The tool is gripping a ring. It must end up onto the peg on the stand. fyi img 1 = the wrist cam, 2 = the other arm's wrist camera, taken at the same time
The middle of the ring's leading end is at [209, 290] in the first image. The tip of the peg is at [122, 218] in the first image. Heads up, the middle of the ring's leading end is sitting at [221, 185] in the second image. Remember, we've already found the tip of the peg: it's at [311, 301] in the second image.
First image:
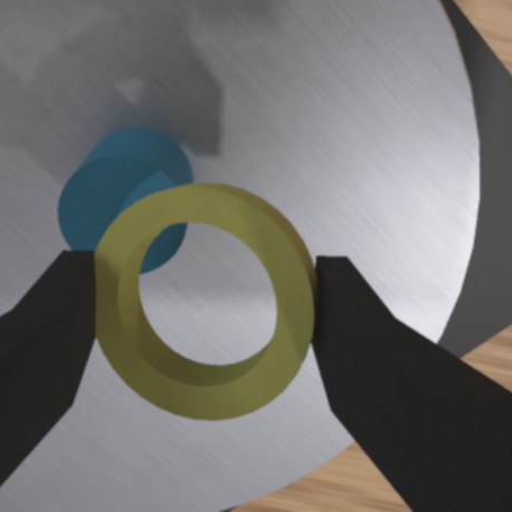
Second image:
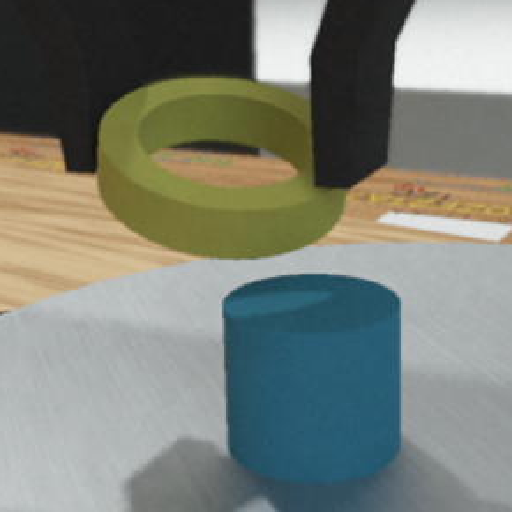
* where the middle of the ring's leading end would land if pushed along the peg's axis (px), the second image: [224, 273]
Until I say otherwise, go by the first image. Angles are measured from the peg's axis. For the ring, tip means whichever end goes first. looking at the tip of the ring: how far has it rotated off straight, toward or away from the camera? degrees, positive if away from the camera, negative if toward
+11°
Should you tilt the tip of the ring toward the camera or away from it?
toward
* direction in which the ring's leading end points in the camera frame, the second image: [-0.10, 0.85, 0.51]
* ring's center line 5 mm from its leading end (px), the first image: [199, 299]
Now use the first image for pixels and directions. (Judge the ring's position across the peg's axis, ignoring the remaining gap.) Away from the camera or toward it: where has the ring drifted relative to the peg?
Away from it
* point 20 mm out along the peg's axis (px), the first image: [97, 275]
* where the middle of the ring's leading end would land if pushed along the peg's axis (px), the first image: [211, 252]
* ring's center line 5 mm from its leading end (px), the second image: [225, 155]
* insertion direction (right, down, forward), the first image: [0.03, -0.33, 0.94]
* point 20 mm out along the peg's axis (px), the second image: [308, 149]
